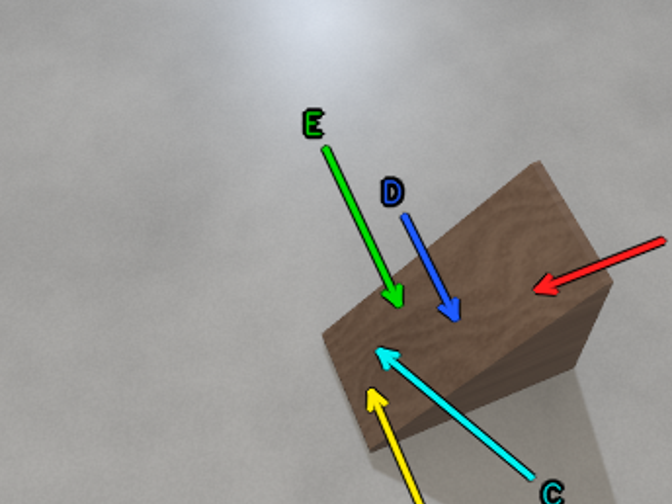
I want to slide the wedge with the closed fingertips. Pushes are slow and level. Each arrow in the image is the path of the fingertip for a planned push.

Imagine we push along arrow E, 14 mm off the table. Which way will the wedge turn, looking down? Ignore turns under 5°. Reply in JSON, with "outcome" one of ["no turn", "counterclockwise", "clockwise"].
{"outcome": "counterclockwise"}
